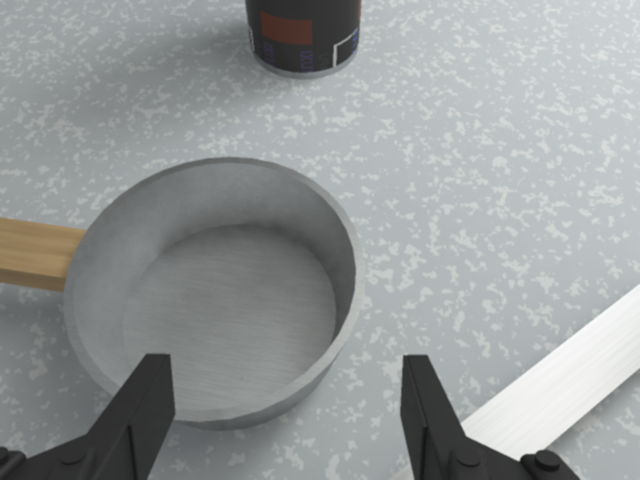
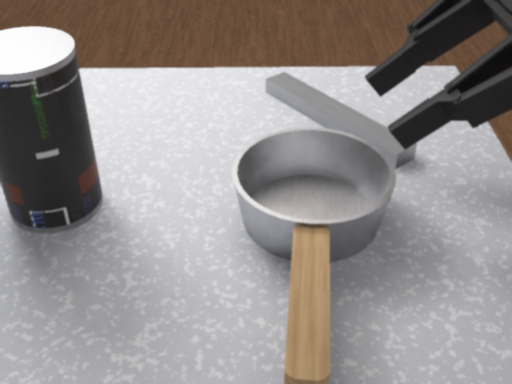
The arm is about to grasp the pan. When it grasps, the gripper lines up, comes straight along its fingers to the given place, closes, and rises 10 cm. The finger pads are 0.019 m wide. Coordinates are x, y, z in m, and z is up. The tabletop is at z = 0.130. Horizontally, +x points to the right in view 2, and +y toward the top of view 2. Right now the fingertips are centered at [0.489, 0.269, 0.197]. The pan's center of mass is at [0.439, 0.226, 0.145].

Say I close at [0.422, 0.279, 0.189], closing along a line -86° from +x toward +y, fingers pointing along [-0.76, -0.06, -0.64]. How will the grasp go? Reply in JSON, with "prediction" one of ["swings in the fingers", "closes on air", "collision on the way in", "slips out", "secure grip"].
{"prediction": "closes on air"}
